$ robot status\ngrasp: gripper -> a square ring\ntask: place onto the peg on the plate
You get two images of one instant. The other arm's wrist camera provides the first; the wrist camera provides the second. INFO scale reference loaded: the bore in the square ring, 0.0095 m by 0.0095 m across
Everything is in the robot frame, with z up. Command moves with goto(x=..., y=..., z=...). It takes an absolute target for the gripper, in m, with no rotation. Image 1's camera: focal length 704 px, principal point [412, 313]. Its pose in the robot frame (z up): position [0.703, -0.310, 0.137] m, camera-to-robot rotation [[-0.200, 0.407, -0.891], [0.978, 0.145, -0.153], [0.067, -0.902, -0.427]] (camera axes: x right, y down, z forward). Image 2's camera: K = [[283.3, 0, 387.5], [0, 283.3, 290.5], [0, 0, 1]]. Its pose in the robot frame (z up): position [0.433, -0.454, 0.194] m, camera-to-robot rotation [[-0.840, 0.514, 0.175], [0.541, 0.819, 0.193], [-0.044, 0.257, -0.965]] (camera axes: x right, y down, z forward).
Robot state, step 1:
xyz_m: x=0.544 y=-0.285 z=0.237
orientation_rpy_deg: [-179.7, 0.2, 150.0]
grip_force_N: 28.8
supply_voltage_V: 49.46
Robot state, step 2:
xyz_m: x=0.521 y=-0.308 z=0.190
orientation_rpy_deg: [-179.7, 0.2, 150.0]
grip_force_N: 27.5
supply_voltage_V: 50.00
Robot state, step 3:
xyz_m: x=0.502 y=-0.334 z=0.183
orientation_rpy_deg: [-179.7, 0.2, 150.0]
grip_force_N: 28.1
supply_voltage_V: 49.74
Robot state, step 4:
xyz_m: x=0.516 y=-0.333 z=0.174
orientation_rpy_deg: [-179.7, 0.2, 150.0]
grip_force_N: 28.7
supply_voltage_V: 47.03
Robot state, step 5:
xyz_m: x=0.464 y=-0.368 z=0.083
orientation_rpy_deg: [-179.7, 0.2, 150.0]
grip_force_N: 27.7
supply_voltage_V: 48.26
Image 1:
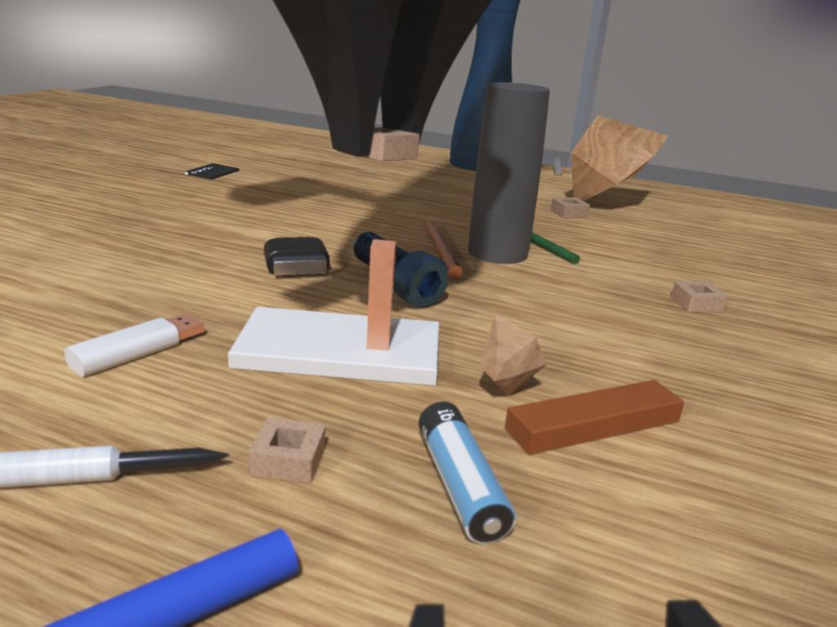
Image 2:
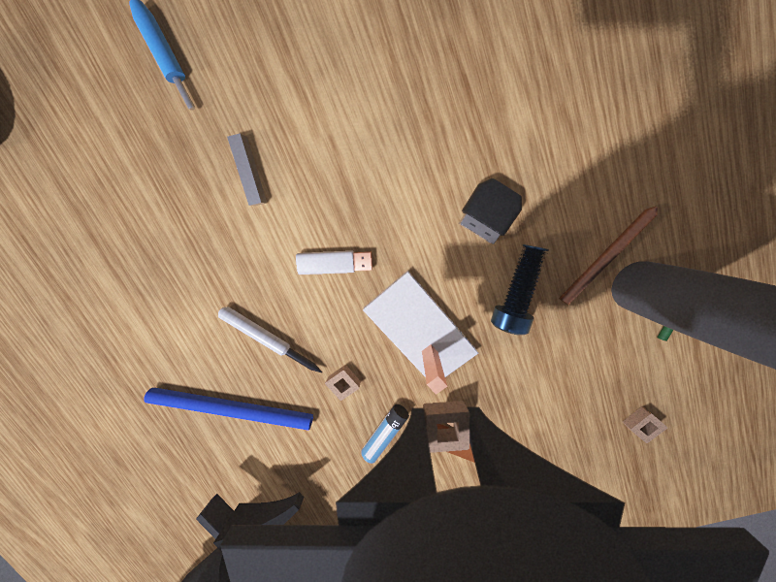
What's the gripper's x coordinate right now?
0.464
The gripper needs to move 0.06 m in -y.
goto(x=0.464, y=-0.428, z=0.083)
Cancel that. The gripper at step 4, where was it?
x=0.516 y=-0.333 z=0.174
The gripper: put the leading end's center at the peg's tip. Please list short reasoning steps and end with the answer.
Now at x=0.464 y=-0.368 z=0.083
Move by x=0.001 y=0.003 z=-0.032
x: 0.464 + 0.001 = 0.465
y: -0.368 + 0.003 = -0.365
z: 0.083 - 0.032 = 0.051
Answer: goto(x=0.465, y=-0.365, z=0.051)
